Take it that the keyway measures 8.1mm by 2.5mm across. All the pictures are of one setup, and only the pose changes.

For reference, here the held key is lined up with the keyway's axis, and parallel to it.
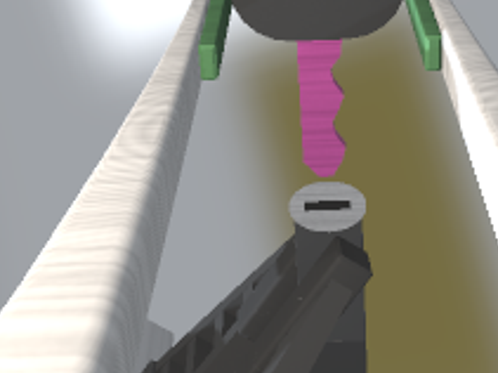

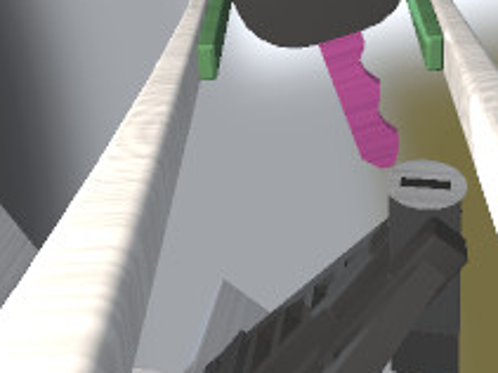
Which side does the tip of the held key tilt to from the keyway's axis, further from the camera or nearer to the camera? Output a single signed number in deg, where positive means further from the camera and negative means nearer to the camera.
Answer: 3

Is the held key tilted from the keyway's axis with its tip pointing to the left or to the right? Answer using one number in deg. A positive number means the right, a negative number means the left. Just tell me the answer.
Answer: 16

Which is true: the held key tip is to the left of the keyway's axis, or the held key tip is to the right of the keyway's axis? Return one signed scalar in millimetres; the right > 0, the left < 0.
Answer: -6.2

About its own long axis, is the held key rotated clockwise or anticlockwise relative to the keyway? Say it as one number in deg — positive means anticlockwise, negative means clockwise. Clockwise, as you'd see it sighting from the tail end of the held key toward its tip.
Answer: 11

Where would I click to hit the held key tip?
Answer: x=387, y=164

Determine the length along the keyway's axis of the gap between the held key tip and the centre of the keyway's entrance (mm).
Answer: 0.5 mm

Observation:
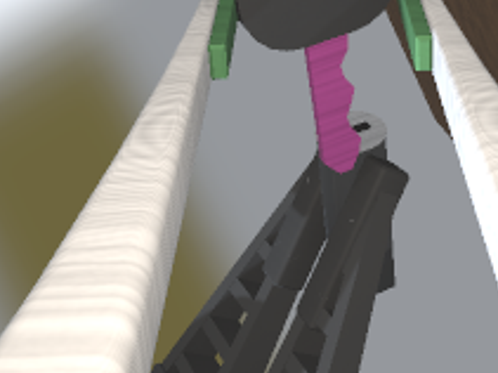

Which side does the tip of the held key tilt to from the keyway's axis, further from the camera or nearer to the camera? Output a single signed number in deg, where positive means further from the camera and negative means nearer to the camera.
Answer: 1

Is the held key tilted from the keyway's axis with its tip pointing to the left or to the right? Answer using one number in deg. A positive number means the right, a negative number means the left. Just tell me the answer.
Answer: 2

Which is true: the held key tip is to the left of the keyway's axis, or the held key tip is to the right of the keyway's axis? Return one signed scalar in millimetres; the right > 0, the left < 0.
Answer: -1.6

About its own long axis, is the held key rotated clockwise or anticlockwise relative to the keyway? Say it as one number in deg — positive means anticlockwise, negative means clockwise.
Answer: -2

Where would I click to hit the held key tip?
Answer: x=344, y=168

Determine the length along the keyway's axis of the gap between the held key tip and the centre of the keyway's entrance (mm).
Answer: 0.2 mm

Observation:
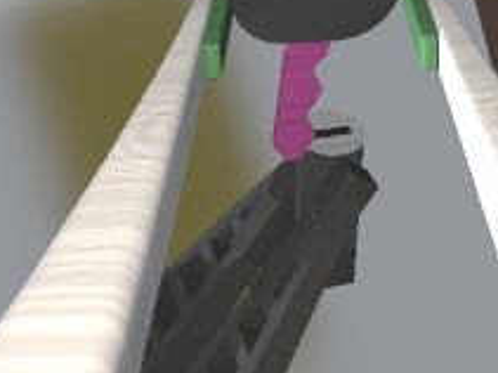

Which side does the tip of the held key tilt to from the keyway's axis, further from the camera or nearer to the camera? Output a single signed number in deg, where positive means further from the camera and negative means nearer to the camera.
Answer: 5

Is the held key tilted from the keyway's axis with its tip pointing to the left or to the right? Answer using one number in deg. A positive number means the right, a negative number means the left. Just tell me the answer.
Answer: -5

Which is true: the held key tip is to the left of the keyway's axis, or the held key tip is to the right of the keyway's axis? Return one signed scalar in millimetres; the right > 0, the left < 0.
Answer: -7.0

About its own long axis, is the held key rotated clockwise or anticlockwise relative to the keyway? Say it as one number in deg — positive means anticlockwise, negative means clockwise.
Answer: 0

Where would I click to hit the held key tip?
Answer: x=291, y=156

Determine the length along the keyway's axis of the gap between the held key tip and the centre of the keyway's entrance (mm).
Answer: 2.8 mm

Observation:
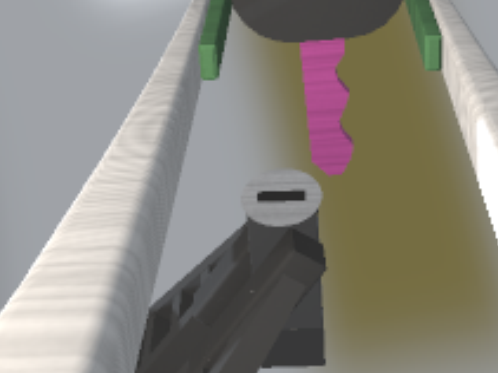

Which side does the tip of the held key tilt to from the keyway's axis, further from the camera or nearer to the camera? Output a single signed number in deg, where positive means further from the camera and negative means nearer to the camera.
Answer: -4

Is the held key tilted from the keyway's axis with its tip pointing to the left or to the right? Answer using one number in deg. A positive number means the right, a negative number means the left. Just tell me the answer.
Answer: 2

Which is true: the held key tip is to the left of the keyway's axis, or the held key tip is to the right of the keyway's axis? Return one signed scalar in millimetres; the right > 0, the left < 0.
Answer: 9.2

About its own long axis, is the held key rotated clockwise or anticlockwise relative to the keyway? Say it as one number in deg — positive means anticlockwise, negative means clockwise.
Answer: 0

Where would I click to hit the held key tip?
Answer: x=335, y=171

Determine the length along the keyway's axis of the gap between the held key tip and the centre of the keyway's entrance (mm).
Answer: 0.3 mm
